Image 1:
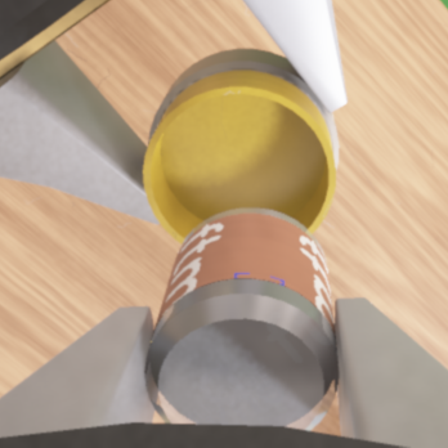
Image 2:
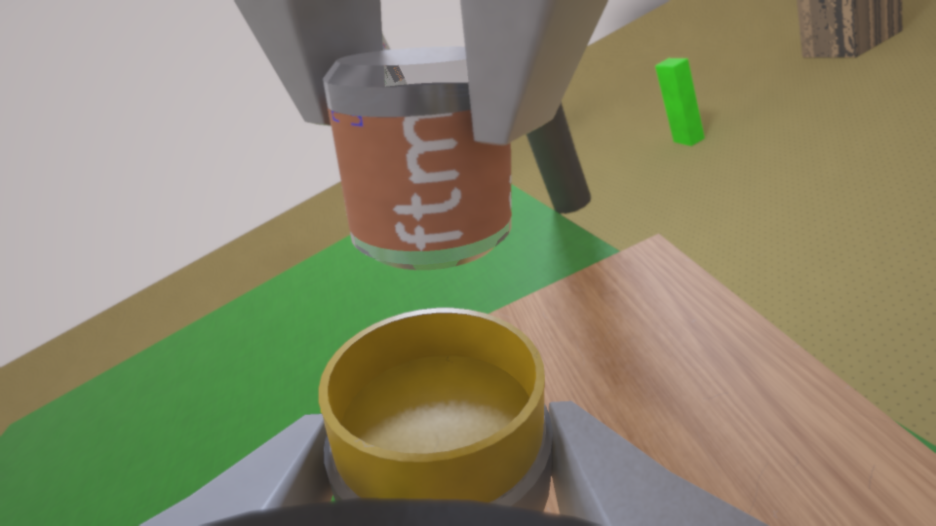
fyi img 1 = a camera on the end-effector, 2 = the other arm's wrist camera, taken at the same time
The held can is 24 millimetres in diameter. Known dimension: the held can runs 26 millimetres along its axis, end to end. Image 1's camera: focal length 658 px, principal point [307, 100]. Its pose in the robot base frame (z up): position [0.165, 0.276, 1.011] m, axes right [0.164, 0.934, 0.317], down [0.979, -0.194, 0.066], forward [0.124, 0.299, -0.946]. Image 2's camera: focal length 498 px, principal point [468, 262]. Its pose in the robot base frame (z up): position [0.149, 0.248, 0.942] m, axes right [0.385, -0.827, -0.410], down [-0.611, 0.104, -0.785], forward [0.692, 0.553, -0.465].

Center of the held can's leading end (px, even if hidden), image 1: [251, 269]
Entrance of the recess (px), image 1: [240, 179]
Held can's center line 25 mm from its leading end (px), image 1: [242, 382]
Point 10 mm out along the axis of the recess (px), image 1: [236, 203]
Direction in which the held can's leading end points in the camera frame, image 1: [-0.03, -0.31, 0.95]
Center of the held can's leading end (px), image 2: [432, 238]
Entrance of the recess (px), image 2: [432, 370]
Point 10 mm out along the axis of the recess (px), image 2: [426, 318]
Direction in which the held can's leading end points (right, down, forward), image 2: [0.05, 0.88, 0.48]
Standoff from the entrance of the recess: 19.8 mm
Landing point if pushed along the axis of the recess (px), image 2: [442, 342]
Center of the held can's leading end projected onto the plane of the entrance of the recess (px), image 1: [256, 211]
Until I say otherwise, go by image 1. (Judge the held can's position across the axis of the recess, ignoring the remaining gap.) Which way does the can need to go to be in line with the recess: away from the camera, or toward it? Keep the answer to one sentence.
It needs to go toward the camera.
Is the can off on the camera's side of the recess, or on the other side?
the other side
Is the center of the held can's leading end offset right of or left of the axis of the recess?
Right
